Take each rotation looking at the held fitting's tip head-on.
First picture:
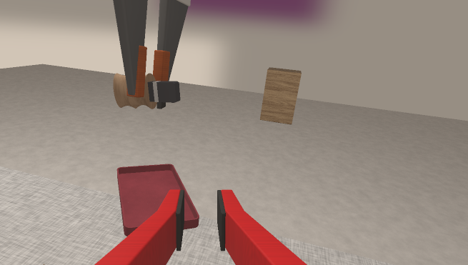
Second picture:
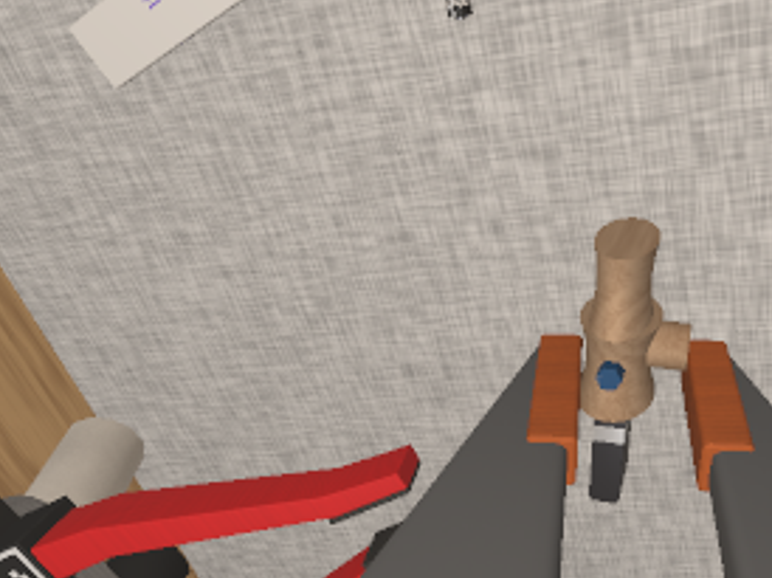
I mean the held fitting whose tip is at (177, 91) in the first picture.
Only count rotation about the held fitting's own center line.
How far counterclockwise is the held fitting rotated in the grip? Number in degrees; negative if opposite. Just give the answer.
+9.0

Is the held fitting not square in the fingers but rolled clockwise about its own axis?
No
